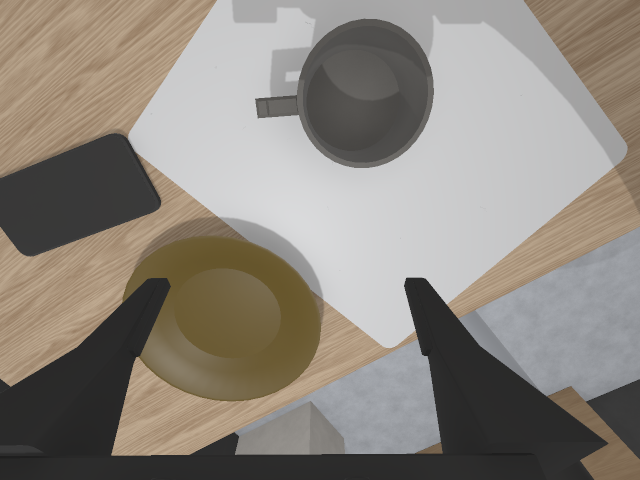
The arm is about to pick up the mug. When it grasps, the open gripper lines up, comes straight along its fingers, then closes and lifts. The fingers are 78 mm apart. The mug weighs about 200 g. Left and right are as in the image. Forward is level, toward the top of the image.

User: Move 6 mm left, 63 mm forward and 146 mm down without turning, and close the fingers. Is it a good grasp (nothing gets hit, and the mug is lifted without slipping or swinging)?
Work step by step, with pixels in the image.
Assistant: Open fingertips: [236, 96] and [350, 96]
Their height above the table: 49 mm
Way in: clear.
The fingers overlap it by 30 mm from their tips.
Width at the pads: 32 mm
Once gripped, the pads press on it head-on.
Weight: about 200 g
Center of mass: [349, 102]
The pads can hold that.
Answer: Yes
